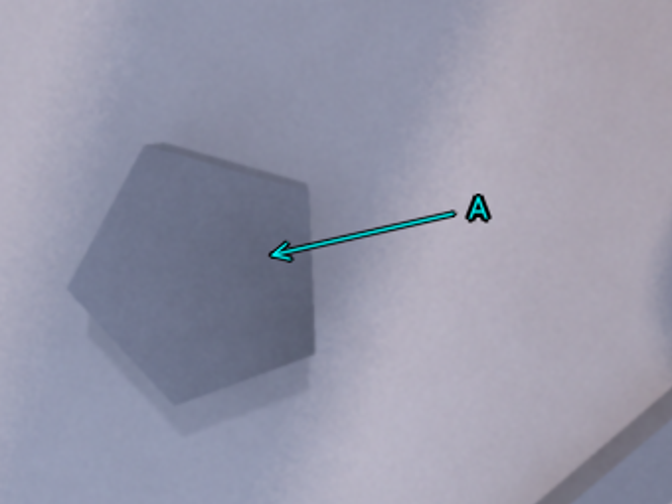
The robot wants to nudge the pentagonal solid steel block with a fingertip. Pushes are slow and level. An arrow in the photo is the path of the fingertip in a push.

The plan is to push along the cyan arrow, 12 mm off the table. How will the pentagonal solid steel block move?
It slides along with almost no turn.
